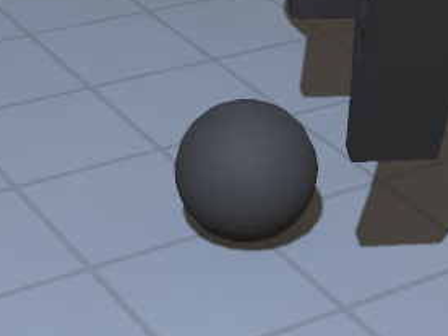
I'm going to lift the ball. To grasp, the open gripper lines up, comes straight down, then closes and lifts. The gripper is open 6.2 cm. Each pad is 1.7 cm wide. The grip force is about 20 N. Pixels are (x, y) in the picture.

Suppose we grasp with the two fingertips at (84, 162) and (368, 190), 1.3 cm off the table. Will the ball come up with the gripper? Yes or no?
Yes
